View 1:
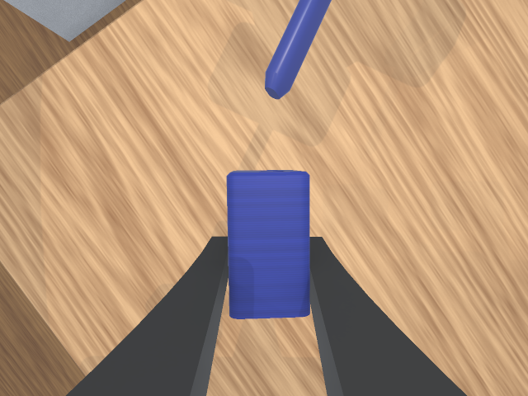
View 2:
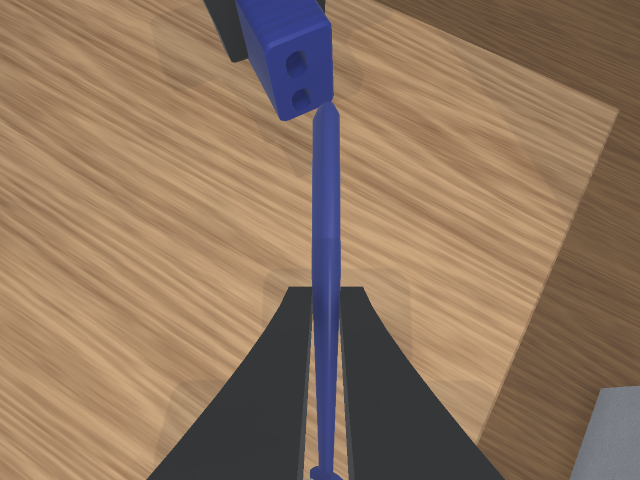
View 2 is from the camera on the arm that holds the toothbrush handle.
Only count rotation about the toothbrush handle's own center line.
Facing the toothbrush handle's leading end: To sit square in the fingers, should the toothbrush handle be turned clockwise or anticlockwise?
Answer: clockwise
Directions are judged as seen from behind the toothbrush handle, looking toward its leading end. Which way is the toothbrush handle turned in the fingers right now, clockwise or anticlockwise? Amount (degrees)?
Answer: clockwise, 29.9°
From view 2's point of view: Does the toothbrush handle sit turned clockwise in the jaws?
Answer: yes
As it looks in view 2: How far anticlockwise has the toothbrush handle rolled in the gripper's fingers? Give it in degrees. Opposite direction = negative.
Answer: -29.9
